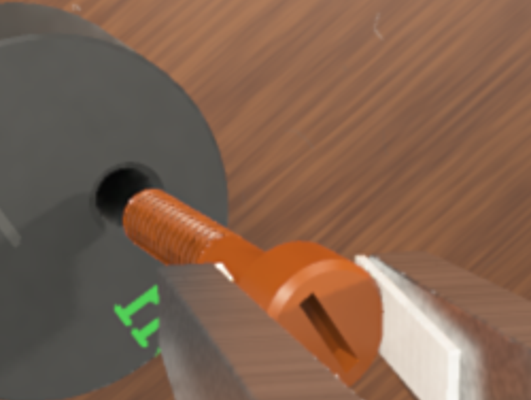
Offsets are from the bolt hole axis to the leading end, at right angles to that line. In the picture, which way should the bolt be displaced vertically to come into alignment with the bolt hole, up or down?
Down

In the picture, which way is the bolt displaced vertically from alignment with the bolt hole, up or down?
Up

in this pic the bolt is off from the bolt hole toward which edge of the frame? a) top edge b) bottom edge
a

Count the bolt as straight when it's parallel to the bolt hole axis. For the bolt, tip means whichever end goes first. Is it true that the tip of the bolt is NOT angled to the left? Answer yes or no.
no
